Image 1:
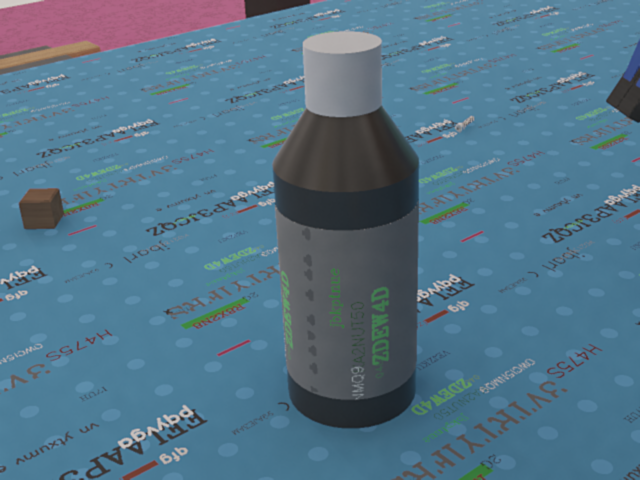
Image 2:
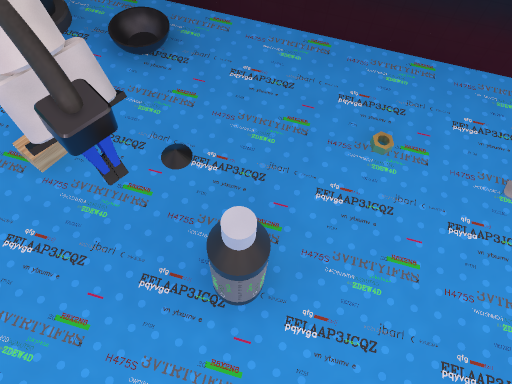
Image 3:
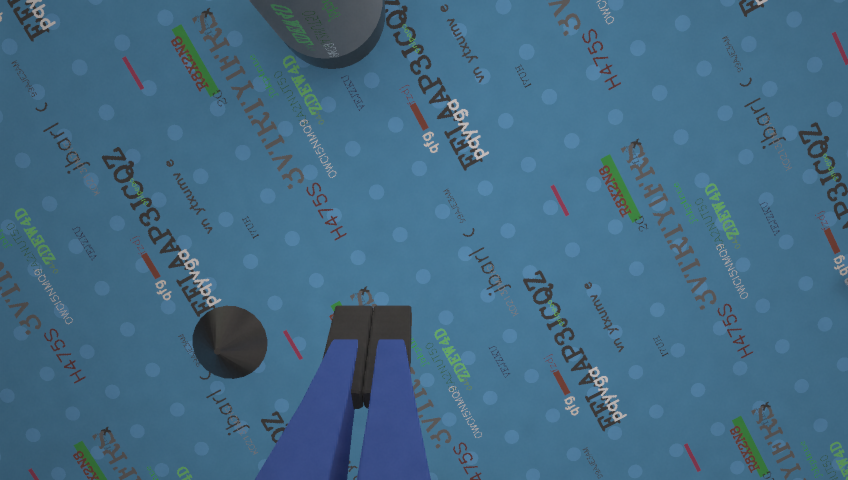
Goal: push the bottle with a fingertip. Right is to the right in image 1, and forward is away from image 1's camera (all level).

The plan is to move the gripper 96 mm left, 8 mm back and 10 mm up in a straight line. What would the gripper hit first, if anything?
Nothing
